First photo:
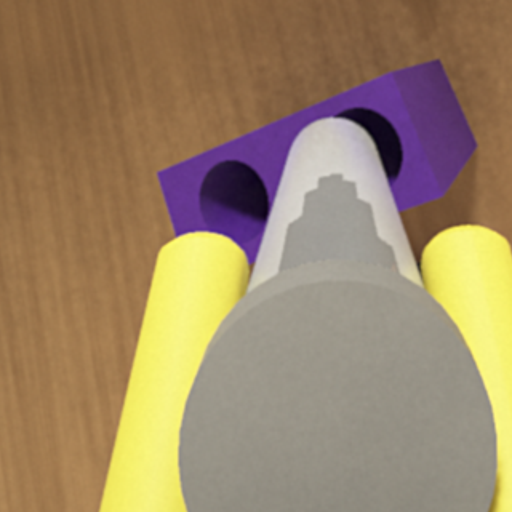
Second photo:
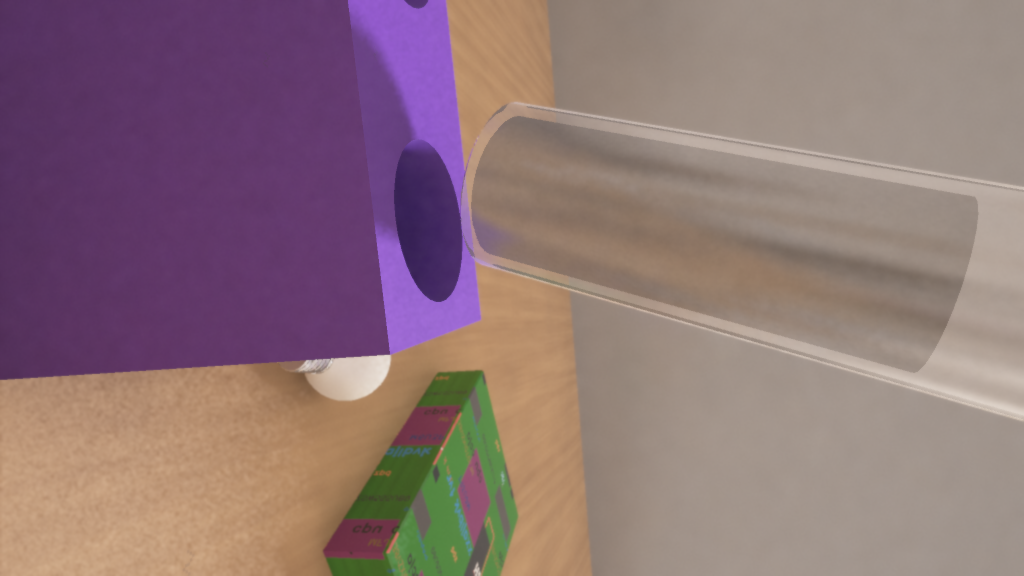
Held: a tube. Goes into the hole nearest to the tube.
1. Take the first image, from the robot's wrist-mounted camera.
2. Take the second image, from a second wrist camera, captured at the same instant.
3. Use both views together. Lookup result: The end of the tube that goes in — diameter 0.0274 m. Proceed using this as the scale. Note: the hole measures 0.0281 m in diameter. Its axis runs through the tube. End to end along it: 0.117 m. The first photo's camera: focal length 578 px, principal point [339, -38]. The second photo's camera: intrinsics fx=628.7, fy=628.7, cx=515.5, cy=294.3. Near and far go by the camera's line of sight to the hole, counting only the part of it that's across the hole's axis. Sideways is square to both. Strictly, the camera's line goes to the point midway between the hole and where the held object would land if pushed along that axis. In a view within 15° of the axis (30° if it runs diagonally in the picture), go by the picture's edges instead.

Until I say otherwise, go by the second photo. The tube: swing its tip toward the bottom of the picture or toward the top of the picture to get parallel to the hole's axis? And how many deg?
down, 19°
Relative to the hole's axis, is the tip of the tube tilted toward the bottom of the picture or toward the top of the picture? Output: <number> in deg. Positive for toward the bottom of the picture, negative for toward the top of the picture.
-19
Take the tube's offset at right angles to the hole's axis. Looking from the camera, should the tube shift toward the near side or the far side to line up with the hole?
Near side
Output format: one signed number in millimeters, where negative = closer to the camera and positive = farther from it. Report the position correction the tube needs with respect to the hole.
-1
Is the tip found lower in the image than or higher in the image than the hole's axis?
higher
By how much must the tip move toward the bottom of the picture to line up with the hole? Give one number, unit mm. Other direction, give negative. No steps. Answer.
5
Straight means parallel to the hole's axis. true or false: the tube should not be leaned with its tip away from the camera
true
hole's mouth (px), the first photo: [360, 151]
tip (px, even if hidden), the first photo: [333, 163]
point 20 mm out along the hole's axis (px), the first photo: [338, 165]
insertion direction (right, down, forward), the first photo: [0.36, 0.10, 0.93]
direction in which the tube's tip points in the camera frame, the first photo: [-0.02, 0.10, 1.00]
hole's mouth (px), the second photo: [432, 221]
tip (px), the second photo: [499, 185]
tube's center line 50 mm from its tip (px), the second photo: [817, 257]
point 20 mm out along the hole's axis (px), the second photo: [544, 207]
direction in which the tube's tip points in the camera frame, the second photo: [-0.88, -0.27, 0.39]
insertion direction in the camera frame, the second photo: [-0.96, 0.09, 0.28]
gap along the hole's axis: 13 mm
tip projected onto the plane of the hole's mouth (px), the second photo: [430, 195]
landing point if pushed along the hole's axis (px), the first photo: [347, 154]
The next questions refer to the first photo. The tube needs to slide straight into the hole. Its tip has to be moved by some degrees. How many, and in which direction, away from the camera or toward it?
18 degrees, toward the camera.
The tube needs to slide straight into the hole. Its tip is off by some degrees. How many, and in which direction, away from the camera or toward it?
18 degrees, away from the camera.
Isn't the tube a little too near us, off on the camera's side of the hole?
No
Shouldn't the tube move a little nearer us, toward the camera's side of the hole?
Yes
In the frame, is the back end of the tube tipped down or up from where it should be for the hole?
down
